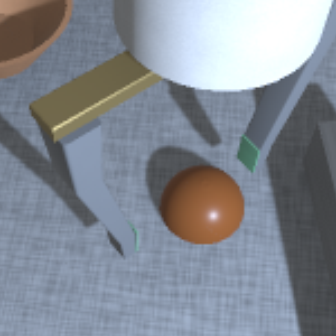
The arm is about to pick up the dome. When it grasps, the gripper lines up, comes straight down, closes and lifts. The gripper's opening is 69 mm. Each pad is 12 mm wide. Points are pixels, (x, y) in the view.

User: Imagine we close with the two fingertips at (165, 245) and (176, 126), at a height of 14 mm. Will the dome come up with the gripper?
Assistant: No.
